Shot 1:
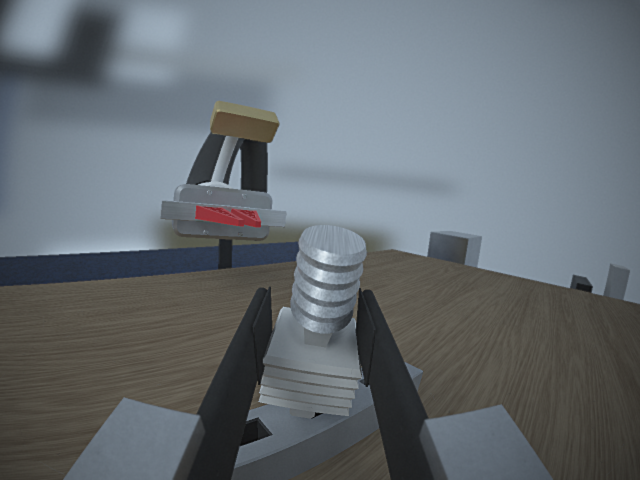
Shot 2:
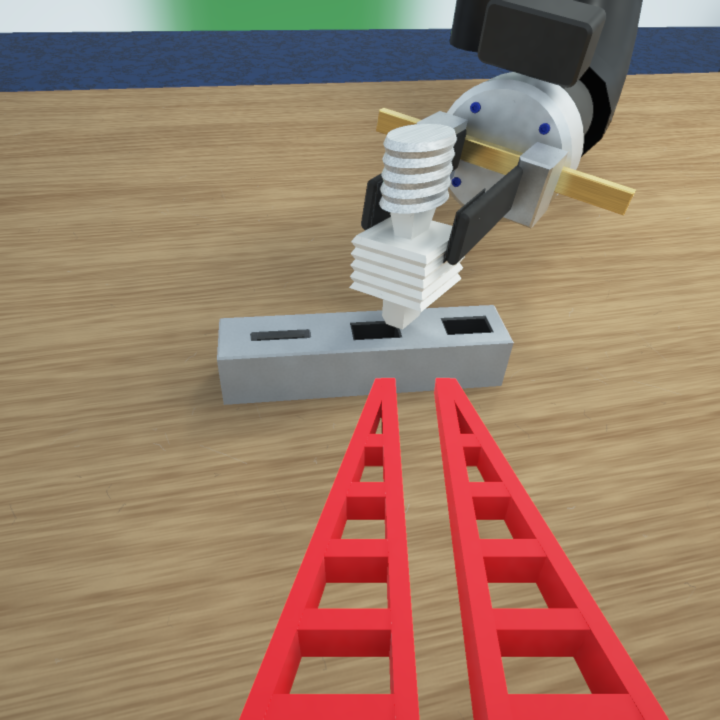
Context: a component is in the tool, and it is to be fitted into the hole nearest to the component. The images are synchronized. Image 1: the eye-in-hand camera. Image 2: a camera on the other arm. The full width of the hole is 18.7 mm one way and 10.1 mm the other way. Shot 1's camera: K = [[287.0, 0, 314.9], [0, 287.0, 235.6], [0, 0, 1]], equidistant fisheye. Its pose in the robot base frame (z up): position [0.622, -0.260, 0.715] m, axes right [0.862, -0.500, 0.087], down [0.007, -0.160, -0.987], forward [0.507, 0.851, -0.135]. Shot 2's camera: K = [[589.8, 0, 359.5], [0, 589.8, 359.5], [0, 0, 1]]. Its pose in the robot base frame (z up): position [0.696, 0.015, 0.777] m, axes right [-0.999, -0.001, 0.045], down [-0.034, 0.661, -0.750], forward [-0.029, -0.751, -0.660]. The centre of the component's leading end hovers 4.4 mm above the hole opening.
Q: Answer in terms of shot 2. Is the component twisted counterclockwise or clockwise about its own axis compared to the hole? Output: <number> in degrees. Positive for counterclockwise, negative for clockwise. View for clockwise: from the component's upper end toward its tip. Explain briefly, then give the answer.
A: Across its tip, its midline runs from (395, 317) to (410, 322)
Matched to the hole, that would run from (401, 315) to (404, 324)
So it's rolled about 49° counterclockwise
Answer: 49

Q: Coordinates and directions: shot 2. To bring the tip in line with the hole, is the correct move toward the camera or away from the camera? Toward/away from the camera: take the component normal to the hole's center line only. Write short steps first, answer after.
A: Shot 2: tip at (402, 319), hole at (375, 330)
Shot 1: tip at (302, 405), hole at (321, 403)
Let g be the gap along the axis, d the offset away from shot 2's camera, and s the offset to the right in shot 2
s ≈ 10.7 mm
In shot 2 it looks 5.1 mm out along the axis: 0.78 g + 0.62 d - 0.02 s = 5.1
In shot 1 it looks -1.9 mm out along the axis: 0.76 g - 0.56 d - 0.33 s = -1.9
Solving: g = 4.4 mm, d = 3.0 mm
Answer: toward

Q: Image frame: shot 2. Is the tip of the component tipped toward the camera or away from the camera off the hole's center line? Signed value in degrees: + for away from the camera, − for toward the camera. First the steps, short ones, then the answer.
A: If it were straight, the component would be seen about 53° from end-on
It's seen about 61° from end-on
Its upper end leans 61 - 53 = 8° away from the camera, so its tip points toward the camera
Answer: -8

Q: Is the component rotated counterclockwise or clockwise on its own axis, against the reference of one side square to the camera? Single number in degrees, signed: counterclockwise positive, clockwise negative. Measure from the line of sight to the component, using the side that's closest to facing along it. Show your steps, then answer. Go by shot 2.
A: Across its tip, its midline runs from (395, 317) to (410, 322)
Square to the camera, that would run from (393, 318) to (412, 320)
So it's rolled about 26° clockwise
Answer: -26

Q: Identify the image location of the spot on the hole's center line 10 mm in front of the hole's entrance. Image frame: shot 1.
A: (323, 386)

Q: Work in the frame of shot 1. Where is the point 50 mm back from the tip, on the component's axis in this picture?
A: (321, 305)

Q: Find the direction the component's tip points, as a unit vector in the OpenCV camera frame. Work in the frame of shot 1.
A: [-0.15, 0.96, 0.25]

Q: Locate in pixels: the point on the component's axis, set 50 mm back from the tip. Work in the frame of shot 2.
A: (414, 200)

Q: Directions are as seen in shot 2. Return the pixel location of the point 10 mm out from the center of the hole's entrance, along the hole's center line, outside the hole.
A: (377, 310)

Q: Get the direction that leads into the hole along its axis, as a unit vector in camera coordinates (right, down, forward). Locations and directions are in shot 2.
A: [-0.04, 0.75, 0.66]

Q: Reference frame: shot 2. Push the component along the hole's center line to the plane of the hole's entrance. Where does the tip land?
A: (401, 328)

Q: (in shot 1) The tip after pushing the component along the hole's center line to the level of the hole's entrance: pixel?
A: (302, 412)

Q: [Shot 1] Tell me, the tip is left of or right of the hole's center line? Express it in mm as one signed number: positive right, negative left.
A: -8.1
